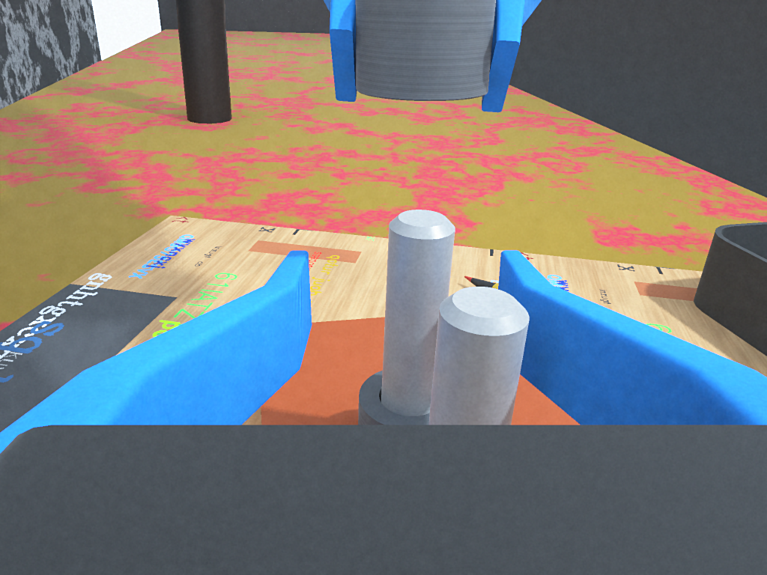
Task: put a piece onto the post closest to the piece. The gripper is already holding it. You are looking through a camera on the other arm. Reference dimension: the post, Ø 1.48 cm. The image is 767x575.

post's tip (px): [422, 218]
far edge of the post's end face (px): [422, 209]
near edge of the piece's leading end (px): [420, 101]
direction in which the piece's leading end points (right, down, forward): [-0.01, 0.90, 0.44]
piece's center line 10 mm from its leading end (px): [423, 37]
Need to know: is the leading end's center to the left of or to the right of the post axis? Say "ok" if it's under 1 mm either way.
left
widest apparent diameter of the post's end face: 48 px
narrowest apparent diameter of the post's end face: 17 px
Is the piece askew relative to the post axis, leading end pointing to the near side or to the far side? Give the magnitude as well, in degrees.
1 degree to the near side
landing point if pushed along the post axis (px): [413, 216]
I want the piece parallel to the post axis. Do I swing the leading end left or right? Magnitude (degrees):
2 degrees left
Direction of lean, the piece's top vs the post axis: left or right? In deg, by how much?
2 degrees left
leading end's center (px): [421, 90]
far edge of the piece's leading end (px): [422, 82]
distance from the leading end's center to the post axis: 2.1 mm
